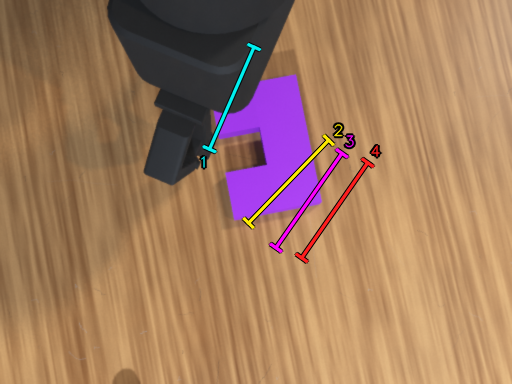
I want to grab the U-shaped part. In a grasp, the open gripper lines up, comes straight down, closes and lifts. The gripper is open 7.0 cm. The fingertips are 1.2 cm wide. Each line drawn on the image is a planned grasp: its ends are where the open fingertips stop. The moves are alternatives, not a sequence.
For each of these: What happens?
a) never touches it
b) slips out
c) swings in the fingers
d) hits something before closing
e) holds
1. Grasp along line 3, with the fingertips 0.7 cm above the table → b
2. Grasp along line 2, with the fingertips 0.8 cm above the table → d
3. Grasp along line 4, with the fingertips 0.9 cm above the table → a
